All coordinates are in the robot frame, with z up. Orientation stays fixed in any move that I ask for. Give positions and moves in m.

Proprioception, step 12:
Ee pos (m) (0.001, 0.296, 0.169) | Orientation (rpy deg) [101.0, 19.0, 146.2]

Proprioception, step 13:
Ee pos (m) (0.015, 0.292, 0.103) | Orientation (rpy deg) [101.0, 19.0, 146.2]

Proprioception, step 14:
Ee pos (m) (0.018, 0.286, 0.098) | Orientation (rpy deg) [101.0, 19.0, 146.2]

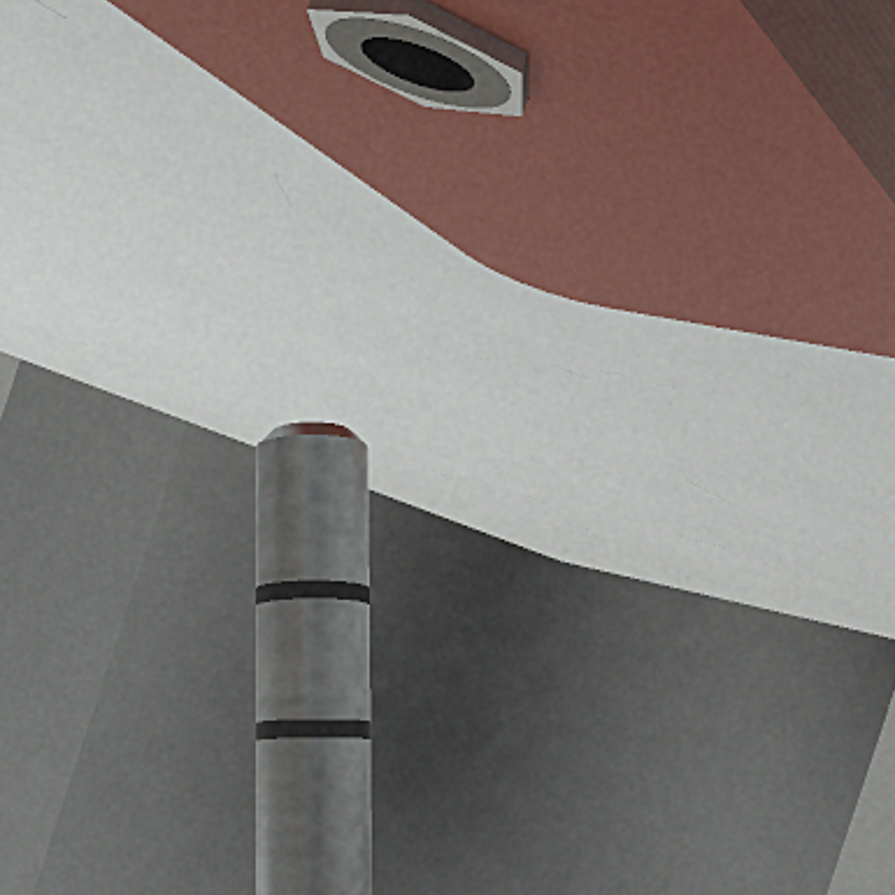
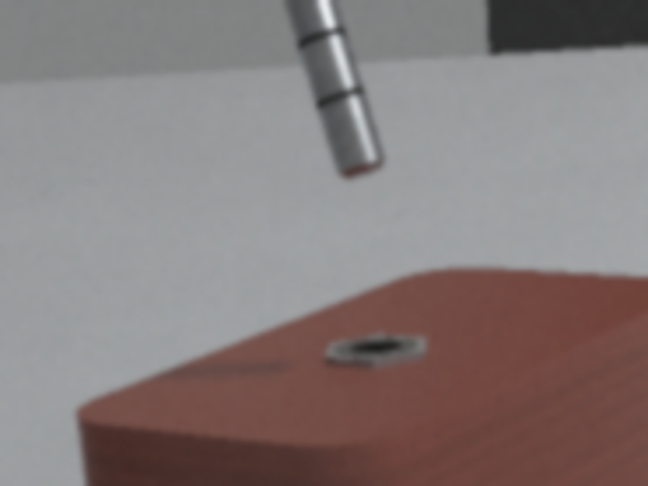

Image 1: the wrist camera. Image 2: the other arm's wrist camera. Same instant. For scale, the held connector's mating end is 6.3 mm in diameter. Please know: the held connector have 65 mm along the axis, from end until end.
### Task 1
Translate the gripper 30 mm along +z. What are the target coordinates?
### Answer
(0.018, 0.286, 0.128)
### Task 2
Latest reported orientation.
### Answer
[101.0, 19.0, 146.2]
